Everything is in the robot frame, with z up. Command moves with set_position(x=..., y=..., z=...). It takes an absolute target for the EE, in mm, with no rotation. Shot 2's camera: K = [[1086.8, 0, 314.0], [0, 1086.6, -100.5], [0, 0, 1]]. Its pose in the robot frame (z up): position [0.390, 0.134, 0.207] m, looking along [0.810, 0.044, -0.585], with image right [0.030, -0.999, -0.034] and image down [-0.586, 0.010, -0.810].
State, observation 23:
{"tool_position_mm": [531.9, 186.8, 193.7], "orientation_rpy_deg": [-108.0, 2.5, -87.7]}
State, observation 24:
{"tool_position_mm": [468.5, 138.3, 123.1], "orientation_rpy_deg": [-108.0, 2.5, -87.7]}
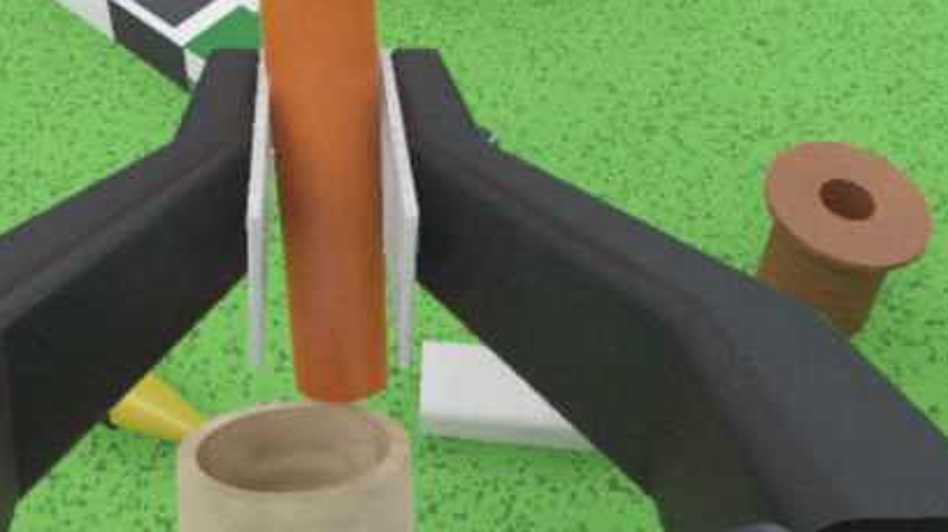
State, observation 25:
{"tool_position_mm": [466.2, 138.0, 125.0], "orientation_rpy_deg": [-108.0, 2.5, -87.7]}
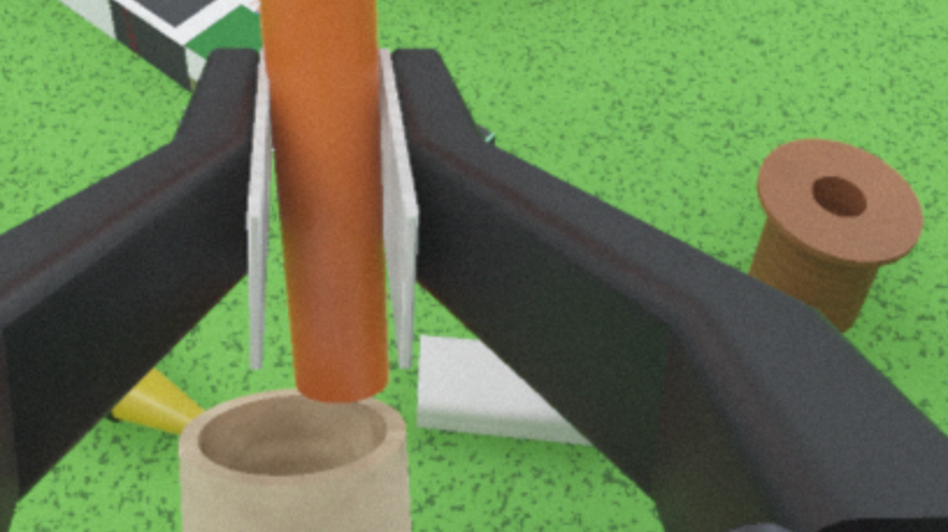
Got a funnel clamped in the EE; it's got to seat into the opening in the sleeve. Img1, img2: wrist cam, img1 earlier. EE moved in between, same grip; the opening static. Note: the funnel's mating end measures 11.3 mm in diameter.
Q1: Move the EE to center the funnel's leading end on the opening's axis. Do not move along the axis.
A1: set_position(x=463.1, y=142.6, z=127.3)
